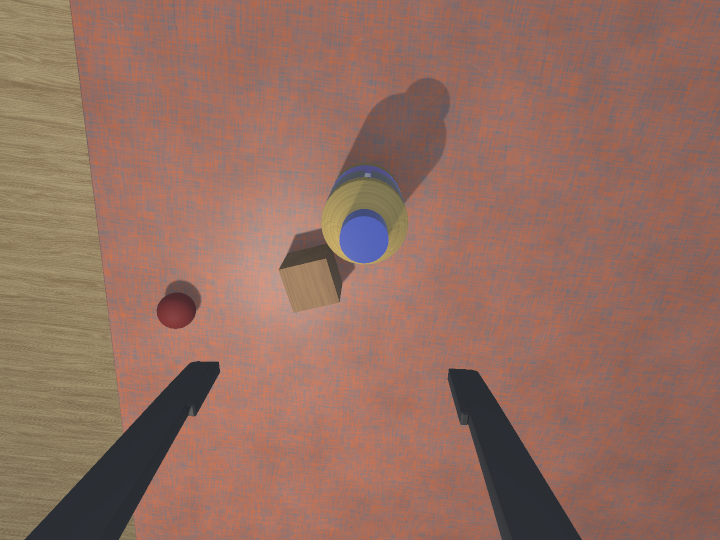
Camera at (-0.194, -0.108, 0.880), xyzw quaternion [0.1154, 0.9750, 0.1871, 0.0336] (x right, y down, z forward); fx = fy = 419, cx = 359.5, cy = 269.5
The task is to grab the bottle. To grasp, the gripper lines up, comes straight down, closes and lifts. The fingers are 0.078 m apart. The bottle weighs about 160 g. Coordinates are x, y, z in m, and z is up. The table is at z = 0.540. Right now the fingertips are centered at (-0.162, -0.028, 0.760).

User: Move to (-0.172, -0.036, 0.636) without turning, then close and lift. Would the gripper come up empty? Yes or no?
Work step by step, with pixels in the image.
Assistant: Open fingertips: (298, 231) and (426, 234)
Their height above the table: 0.096 m
Way in: clear.
The fingers overlap it by 0.018 m from their tips.
Width at the pads: 0.027 m
Once gripped, the pads press on it head-on.
Weight: about 160 g
Center of mass: (365, 211), 0.001 m horizontally from the middle of where it's gripped
The pads can hold that.
Answer: No
